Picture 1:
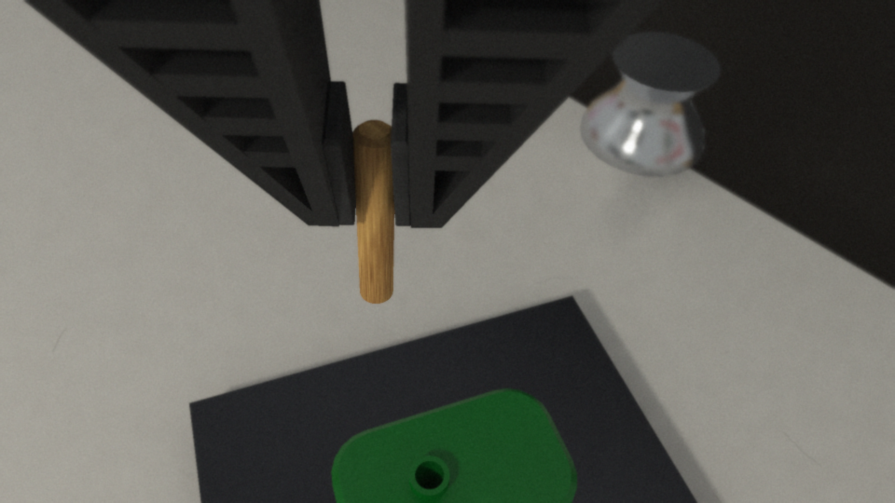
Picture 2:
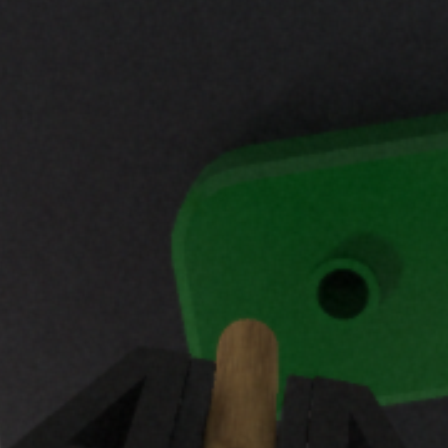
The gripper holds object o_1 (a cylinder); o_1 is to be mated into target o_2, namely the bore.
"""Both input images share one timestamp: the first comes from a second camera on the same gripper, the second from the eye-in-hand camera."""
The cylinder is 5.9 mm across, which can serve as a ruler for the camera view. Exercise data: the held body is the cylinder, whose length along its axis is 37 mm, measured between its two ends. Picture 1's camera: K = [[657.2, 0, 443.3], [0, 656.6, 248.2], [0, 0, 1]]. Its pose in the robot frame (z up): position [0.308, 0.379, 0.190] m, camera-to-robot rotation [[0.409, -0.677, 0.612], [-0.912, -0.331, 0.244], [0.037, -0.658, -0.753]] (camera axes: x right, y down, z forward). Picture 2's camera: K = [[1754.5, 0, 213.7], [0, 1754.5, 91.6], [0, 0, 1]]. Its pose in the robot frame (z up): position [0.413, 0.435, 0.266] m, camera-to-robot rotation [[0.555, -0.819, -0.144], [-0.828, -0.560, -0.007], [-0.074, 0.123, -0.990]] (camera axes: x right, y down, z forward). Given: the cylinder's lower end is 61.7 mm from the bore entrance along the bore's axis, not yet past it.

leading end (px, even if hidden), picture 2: x=248, y=345
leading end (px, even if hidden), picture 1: x=376, y=293
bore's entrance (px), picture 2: x=343, y=294
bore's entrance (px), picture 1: x=429, y=475
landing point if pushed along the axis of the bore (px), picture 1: x=386, y=443
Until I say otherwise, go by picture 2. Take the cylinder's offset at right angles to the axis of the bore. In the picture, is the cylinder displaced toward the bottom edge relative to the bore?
No
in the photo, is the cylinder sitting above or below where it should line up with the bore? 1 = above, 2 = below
1
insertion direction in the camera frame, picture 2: [0.07, -0.12, 0.99]
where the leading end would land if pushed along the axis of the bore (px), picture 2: x=273, y=223
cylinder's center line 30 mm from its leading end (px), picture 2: x=239, y=444
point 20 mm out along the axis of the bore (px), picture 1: x=431, y=438
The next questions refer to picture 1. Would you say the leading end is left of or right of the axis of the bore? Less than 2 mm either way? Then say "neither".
left
